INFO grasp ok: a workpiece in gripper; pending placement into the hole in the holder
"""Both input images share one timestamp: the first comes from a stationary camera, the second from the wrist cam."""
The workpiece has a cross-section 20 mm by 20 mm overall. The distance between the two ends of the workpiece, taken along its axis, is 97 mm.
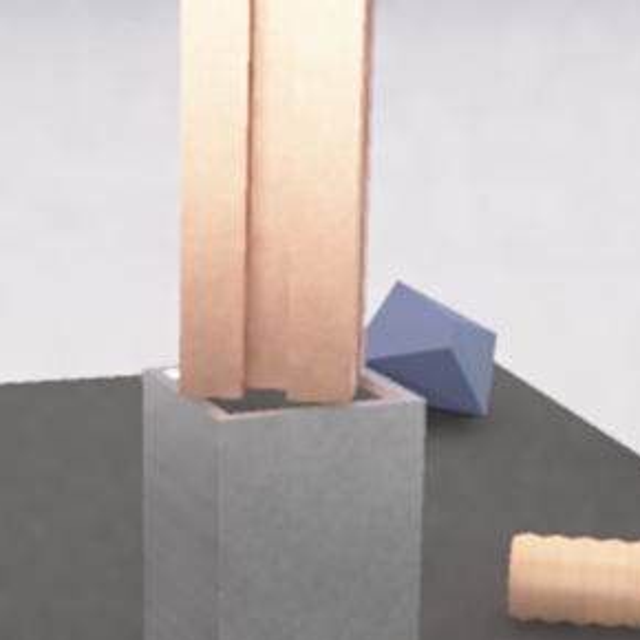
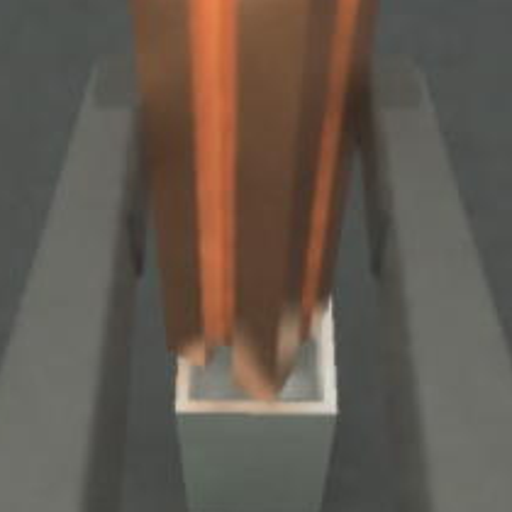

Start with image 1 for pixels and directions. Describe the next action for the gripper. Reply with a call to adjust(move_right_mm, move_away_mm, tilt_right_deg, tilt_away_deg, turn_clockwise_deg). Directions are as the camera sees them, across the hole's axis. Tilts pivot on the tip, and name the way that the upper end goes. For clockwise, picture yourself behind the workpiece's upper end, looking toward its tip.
adjust(0.8, 1.7, -1, -1, -29)

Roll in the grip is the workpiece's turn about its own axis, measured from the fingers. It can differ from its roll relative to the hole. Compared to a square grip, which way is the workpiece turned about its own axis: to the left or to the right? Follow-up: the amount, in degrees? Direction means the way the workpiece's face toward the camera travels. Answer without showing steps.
left, 29°
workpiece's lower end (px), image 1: (274, 380)
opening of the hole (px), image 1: (280, 383)
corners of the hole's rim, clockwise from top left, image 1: (171, 371), (323, 357), (393, 396), (232, 412)
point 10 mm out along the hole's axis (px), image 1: (281, 302)
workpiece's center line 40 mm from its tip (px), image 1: (281, 40)
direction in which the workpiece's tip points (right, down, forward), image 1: [-0.01, 0.96, 0.29]
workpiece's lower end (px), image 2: (249, 329)
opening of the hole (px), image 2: (256, 338)
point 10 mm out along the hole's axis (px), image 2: (256, 310)
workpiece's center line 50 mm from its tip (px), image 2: (255, 154)
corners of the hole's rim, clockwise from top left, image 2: (198, 285), (314, 286), (318, 396), (193, 395)
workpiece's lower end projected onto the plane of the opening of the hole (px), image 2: (249, 331)
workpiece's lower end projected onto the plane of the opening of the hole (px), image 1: (274, 387)
